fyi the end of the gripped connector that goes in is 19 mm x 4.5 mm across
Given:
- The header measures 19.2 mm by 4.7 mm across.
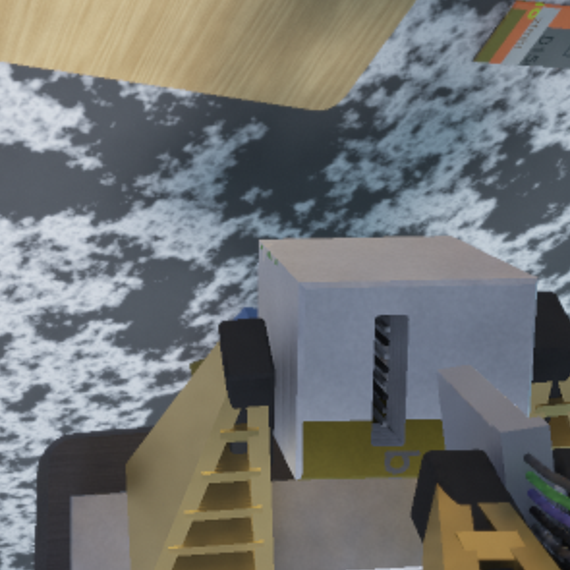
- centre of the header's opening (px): x=389, y=381
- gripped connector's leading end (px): x=461, y=436
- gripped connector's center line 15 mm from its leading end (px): x=517, y=499
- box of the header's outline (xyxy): [371, 314, 409, 446]
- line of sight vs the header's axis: 29 degrees
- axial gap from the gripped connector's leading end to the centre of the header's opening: 11 mm
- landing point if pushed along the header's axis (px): x=425, y=400
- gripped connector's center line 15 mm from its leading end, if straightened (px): x=521, y=497
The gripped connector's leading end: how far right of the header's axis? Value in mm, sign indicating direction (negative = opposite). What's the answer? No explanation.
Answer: 5
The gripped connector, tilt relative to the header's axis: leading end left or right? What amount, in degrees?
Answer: right, 2 degrees
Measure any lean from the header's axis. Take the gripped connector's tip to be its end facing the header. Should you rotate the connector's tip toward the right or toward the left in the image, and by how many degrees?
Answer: Toward the left, 2°
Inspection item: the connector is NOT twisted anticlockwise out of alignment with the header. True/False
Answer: False
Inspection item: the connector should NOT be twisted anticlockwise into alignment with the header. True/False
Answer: True
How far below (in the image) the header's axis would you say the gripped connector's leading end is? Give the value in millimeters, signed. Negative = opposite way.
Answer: 3
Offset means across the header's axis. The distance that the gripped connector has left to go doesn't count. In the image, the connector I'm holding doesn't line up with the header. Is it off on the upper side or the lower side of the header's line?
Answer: lower
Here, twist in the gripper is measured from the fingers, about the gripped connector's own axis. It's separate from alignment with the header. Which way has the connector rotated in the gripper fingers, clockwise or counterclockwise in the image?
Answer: Counterclockwise
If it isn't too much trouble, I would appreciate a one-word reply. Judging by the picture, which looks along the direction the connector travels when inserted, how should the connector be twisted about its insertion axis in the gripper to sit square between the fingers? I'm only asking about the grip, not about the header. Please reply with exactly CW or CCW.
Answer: CW
